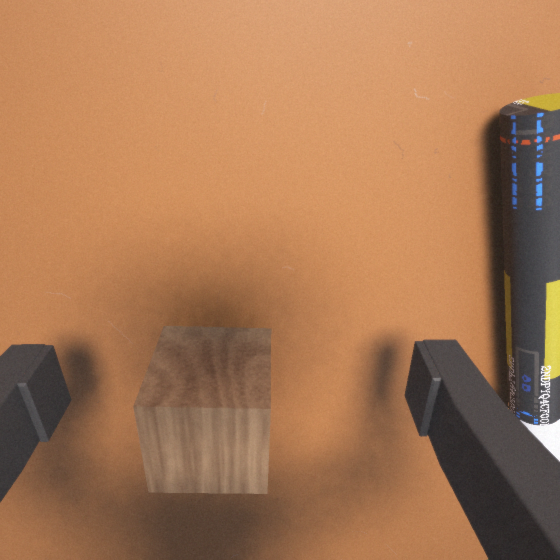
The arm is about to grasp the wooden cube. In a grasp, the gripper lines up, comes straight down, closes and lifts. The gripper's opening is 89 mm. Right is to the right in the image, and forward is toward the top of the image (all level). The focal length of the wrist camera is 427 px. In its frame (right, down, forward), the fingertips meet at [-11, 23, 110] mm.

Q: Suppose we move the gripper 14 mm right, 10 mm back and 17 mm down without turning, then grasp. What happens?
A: It's held firmly, and lifts cleanly.

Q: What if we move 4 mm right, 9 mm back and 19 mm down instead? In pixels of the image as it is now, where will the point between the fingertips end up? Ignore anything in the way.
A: [256, 349]

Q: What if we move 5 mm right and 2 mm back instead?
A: [256, 377]

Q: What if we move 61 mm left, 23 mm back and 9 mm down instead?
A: [40, 411]

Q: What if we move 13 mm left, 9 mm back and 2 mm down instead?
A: [190, 391]
